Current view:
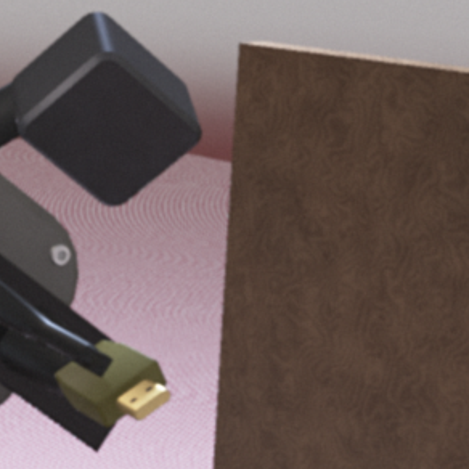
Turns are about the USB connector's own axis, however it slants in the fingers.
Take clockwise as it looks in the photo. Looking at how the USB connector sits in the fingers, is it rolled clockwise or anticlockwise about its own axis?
Clockwise
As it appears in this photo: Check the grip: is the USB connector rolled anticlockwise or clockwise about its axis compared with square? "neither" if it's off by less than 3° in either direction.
Clockwise
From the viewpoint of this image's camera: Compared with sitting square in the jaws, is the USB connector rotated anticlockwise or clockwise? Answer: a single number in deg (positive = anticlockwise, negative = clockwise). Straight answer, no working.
-24.6
